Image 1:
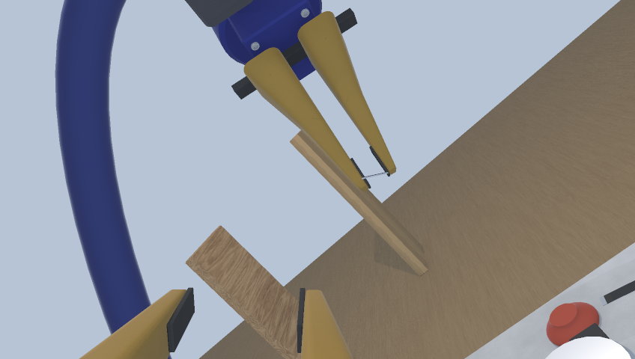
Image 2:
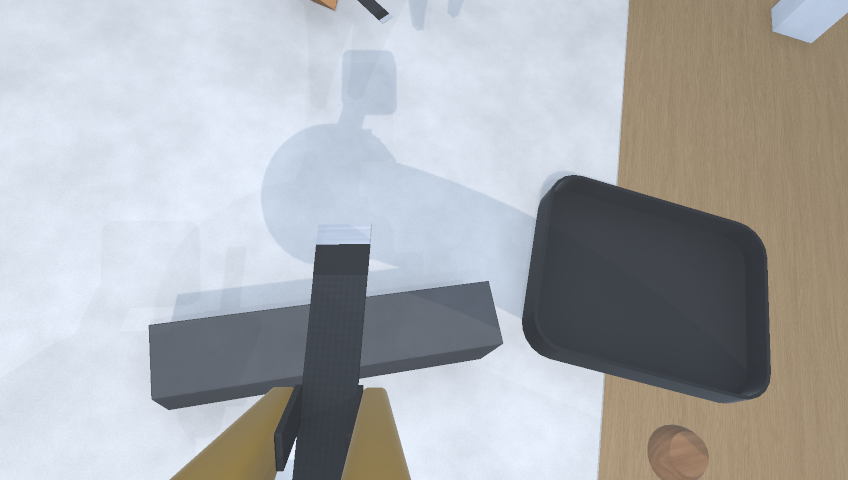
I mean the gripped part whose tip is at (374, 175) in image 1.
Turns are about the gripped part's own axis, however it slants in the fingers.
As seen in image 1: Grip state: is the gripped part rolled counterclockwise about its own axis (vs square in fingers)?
No
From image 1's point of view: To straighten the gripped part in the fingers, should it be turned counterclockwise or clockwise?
Counterclockwise
